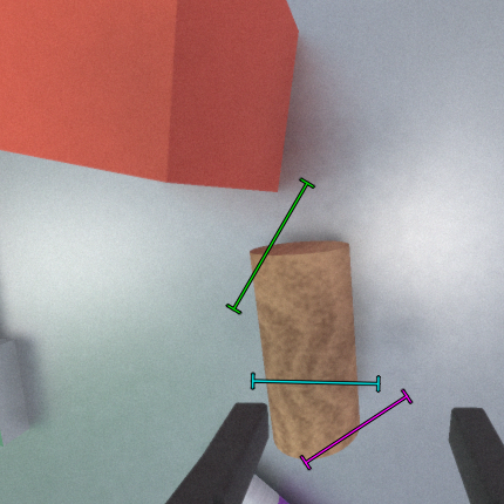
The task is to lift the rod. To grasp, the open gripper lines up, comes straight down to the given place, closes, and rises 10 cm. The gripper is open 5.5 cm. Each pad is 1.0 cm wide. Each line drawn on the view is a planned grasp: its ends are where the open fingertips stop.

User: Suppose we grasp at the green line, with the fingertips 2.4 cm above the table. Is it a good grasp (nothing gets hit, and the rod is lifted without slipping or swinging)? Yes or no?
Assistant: No
